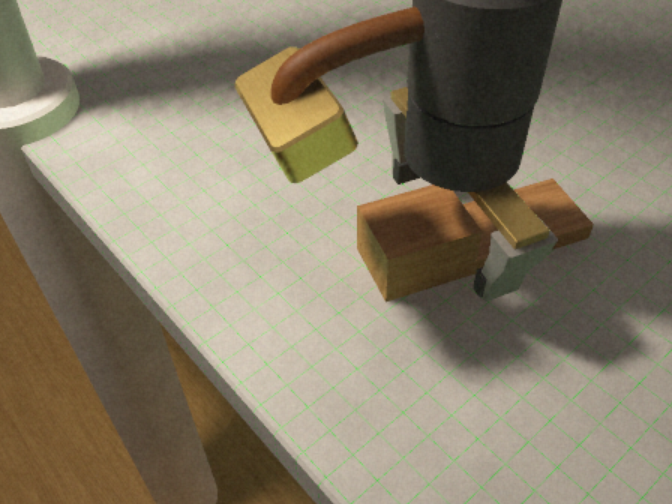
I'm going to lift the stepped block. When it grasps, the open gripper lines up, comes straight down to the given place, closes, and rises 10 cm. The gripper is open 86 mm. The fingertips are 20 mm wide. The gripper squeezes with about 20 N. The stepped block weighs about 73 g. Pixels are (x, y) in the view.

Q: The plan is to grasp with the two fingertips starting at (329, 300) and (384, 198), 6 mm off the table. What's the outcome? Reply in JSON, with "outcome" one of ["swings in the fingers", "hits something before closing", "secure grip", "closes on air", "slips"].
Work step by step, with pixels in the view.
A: Way in: clear.
The fingers overlap it by 30 mm from their tips.
They meet a corner or a slope.
That's too steep for friction to hold.
Answer: {"outcome": "slips"}
